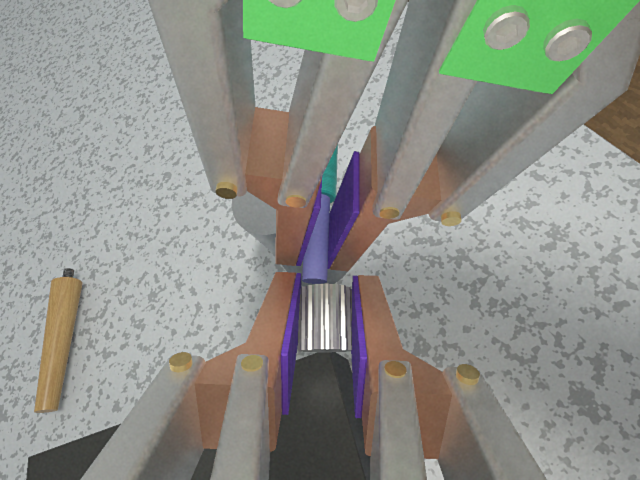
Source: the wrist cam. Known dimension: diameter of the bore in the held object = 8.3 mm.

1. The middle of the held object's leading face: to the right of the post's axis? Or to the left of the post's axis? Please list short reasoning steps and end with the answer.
Leading end at [325, 289], post at [314, 281]
Gap along the axis ≈ 2.0 mm
Pushed straight on, it lands at [325, 283]
Its miss has a component of 11.1 px to the right
Scale that way ≈ 3.09 px/mm
Offset = 11.1 / 3.09 = 3.6 mm
Answer: right
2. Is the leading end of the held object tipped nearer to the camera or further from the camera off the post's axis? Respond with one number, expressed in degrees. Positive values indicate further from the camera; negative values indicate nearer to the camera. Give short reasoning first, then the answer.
If it were straight, the held object would be seen about 79° from end-on
It's seen about 78° from end-on
Its rear end leans 79 - 78 = 1° nearer to the camera, so its leading end points further from the camera
Answer: 1
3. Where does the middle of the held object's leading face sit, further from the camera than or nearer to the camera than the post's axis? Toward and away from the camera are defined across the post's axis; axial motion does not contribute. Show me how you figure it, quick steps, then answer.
Leading end at [325, 289], post at [314, 281]
Gap along the axis ≈ 2.0 mm
Pushed straight on, it lands at [325, 283]
Its miss has a component of 1.7 px further from the camera
Scale that way ≈ 0.65 px/mm
Offset = 1.7 / 0.65 = 2.6 mm
Answer: further
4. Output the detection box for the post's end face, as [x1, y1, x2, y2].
[302, 278, 326, 283]
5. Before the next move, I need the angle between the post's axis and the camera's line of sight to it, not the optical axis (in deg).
78°
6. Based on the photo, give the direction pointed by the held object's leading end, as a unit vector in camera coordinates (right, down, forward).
[0.00, -0.94, 0.33]
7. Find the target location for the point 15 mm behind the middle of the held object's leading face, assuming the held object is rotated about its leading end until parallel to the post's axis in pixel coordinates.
[323, 336]
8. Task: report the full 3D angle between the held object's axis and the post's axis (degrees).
3°
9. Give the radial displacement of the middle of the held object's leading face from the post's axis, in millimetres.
4.5 mm
